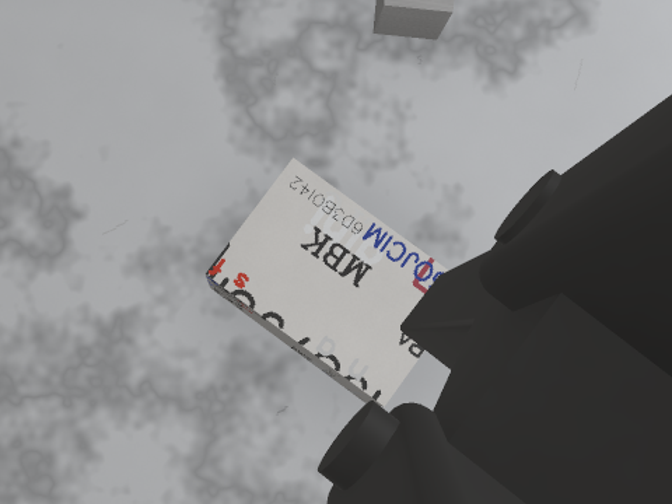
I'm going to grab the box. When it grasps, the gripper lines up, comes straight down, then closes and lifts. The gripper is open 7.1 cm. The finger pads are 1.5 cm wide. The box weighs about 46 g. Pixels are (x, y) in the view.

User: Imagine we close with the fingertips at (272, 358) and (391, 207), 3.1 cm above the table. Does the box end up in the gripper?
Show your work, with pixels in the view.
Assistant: Way in: clear.
The fingers overlap it by 1.4 cm from their tips.
Width at the pads: 5.1 cm
Once gripped, the pads press on it head-on.
Weight: about 46 g
Center of mass: (331, 287), 0.1 cm horizontally from the middle of where it's gripped
The pads can hold that.
Answer: Yes.
